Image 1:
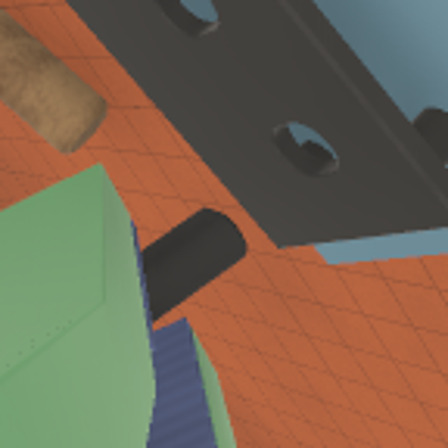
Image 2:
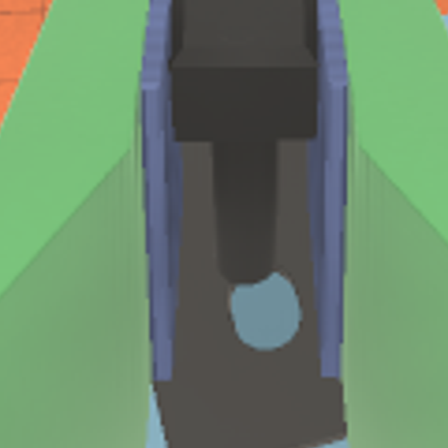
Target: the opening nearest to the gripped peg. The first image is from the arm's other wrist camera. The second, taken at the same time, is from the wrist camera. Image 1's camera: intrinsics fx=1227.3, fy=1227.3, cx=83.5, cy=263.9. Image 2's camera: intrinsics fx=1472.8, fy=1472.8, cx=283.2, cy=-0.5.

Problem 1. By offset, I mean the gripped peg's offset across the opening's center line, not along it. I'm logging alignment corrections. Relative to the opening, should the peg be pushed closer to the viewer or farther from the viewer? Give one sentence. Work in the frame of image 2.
It should be pushed closer to the viewer.
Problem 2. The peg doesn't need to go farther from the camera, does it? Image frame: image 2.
No, it doesn't.
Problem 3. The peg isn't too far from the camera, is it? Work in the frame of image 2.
Yes, it is.
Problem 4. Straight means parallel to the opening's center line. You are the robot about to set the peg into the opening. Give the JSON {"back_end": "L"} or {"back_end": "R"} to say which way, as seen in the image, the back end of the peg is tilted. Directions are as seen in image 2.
{"back_end": "R"}
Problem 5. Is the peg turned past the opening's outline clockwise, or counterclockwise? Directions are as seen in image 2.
clockwise
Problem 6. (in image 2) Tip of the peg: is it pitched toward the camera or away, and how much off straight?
Toward, 7.6°
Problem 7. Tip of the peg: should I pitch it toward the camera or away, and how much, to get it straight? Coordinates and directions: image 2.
Away, 7.6°
